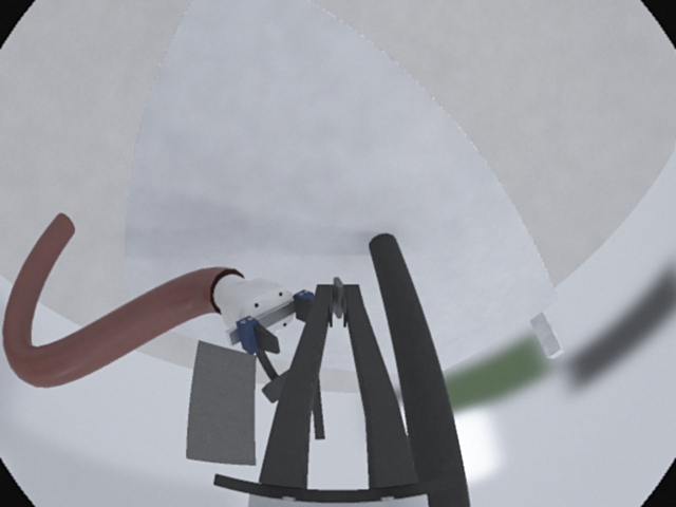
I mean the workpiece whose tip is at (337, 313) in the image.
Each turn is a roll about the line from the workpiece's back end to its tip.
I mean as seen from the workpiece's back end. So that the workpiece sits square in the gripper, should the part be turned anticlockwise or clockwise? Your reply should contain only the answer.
Clockwise
